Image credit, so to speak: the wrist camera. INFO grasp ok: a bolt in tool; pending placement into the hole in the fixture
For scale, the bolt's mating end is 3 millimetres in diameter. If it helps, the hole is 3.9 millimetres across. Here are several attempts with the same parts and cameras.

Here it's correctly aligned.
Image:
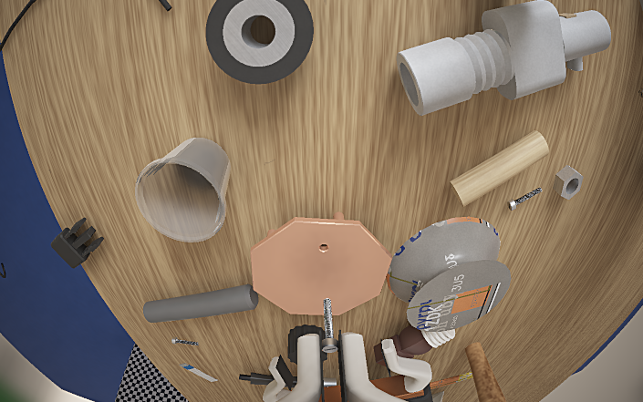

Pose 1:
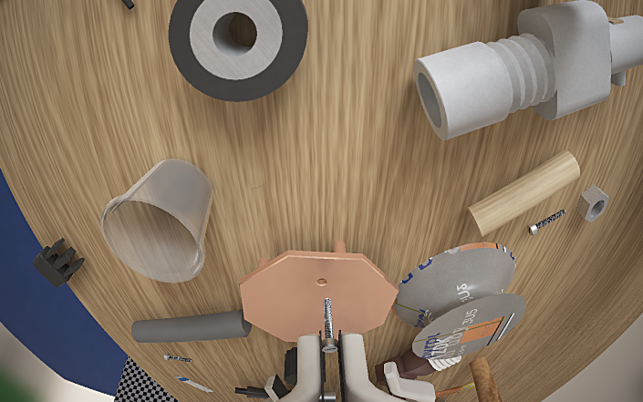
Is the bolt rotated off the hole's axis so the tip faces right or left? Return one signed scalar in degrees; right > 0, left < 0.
-0.5
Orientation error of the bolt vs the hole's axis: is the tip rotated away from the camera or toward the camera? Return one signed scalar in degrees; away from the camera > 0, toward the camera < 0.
2.3
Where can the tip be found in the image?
(327, 300)
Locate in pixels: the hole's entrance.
(321, 282)
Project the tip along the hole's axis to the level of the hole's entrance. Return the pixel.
(326, 283)
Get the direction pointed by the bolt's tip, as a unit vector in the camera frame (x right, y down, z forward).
[-0.04, -0.51, 0.86]
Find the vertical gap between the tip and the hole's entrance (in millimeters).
8.4 mm

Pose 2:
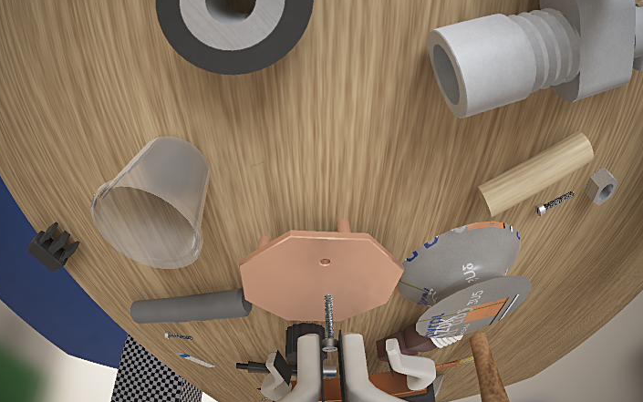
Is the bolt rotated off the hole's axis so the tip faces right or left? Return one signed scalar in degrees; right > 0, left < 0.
1.2
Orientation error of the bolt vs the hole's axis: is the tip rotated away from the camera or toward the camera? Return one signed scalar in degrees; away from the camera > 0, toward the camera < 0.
0.1
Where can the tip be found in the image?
(328, 295)
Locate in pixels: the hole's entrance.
(325, 262)
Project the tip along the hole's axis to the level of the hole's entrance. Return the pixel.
(326, 271)
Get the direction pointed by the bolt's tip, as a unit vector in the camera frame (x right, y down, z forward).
[-0.01, -0.63, 0.78]
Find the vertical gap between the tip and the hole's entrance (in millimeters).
11.3 mm

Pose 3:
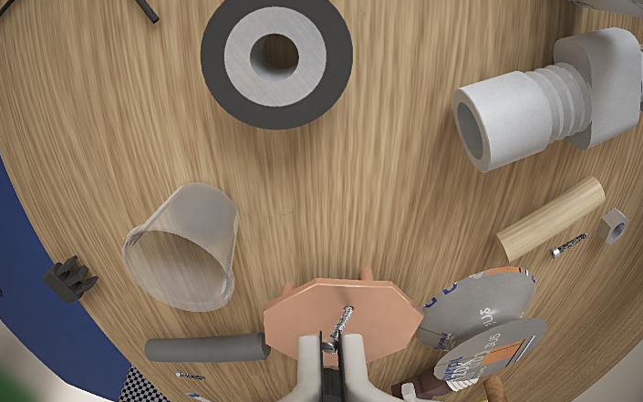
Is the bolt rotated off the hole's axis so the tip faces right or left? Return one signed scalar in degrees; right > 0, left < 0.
22.0
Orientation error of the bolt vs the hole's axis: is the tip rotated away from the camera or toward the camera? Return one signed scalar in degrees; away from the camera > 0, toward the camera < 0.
14.0
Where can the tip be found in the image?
(349, 309)
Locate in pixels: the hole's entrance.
(348, 309)
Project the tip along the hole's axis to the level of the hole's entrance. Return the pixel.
(349, 307)
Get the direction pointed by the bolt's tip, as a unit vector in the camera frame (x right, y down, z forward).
[0.40, -0.30, 0.87]
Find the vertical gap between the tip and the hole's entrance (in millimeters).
1.1 mm

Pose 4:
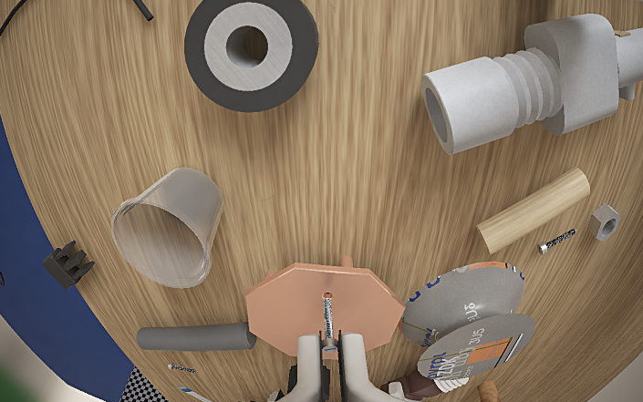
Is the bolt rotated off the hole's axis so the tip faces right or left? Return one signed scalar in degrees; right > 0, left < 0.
-3.9
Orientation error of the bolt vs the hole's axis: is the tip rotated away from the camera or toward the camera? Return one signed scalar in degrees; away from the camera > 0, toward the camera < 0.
-1.6
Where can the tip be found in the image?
(327, 300)
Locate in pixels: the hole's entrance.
(327, 296)
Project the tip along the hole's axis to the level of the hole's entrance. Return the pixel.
(327, 292)
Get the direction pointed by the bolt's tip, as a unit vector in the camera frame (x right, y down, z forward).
[-0.04, -0.51, 0.86]
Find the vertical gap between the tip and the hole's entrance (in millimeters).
4.2 mm

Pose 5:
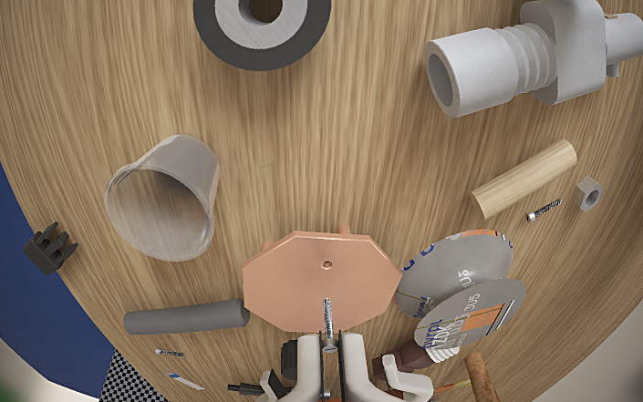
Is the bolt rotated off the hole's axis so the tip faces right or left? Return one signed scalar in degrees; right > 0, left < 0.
1.1
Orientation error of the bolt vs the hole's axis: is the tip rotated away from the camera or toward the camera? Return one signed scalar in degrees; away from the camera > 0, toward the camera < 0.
1.7
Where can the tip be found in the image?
(327, 300)
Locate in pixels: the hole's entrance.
(327, 265)
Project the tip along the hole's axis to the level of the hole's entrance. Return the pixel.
(325, 276)
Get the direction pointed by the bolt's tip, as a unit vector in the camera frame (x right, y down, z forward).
[-0.04, -0.51, 0.86]
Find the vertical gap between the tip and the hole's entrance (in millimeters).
12.0 mm

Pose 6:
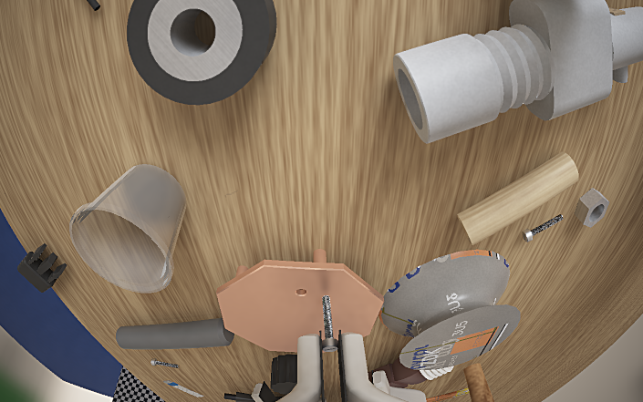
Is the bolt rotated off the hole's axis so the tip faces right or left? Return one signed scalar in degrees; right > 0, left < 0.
-1.4
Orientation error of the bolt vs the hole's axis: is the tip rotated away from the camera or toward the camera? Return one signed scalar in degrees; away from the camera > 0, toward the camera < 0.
-3.8
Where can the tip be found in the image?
(325, 297)
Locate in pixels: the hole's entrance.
(301, 292)
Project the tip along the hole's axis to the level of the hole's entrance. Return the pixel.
(325, 293)
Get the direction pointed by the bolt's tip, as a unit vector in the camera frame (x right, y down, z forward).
[-0.06, -0.60, 0.80]
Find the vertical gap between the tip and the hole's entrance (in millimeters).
1.7 mm

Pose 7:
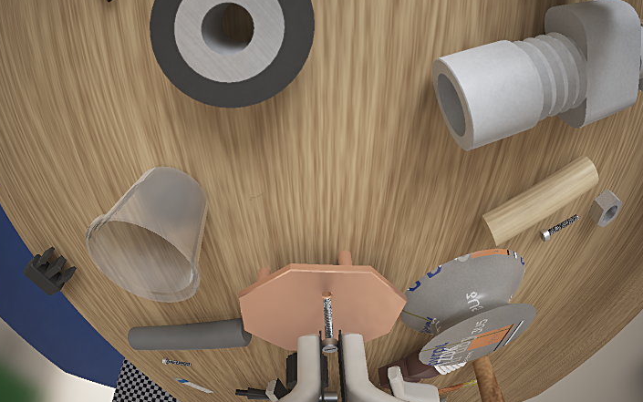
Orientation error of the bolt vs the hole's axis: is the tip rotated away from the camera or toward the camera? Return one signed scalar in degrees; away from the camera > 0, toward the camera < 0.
4.7
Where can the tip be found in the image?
(327, 300)
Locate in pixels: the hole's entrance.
(326, 295)
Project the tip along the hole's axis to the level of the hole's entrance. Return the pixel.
(327, 299)
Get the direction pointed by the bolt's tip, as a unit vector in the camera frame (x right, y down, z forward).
[-0.04, -0.51, 0.86]
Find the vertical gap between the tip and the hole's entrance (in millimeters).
0.3 mm
